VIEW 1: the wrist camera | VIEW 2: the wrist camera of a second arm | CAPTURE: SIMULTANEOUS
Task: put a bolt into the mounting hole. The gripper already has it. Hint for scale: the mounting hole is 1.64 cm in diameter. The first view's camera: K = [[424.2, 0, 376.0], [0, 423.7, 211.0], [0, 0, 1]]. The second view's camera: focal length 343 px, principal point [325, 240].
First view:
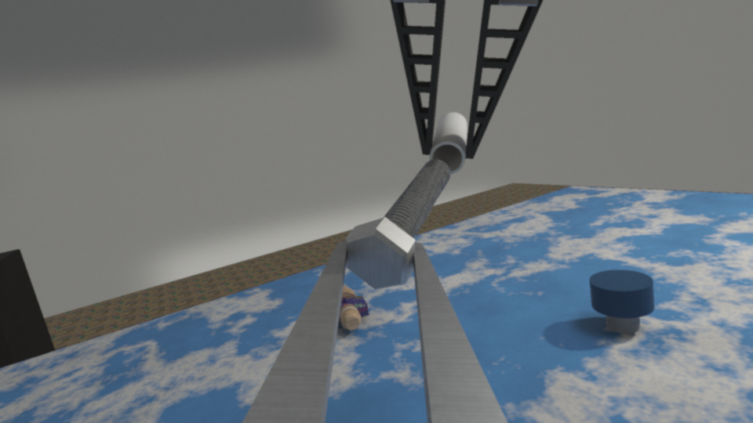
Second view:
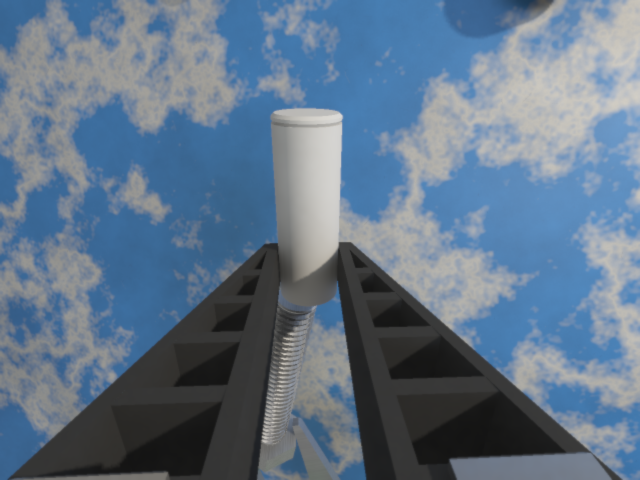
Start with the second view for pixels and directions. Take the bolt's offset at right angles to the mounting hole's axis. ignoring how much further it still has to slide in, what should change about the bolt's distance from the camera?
make it closer
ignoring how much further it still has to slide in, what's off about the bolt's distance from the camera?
it's too far
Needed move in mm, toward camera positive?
5.3 mm
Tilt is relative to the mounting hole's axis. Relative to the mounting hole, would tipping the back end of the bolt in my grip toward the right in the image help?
Yes
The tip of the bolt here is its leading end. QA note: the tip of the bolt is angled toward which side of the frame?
Right
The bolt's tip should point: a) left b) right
a
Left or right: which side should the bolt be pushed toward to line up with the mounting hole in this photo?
right
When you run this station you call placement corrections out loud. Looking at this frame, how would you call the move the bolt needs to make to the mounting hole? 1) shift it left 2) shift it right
2
